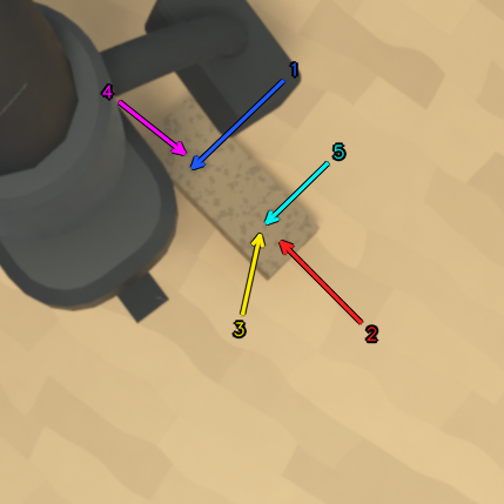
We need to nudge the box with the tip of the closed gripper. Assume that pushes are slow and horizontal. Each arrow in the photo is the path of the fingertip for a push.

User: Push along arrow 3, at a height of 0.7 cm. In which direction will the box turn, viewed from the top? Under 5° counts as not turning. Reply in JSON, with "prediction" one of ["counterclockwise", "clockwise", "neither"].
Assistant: {"prediction": "counterclockwise"}
